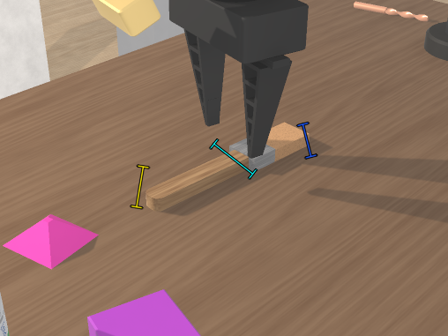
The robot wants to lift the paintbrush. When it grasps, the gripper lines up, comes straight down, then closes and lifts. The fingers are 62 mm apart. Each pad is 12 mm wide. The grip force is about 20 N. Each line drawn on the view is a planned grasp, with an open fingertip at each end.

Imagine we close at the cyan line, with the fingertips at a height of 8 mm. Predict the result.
It's held firmly, and lifts cleanly.
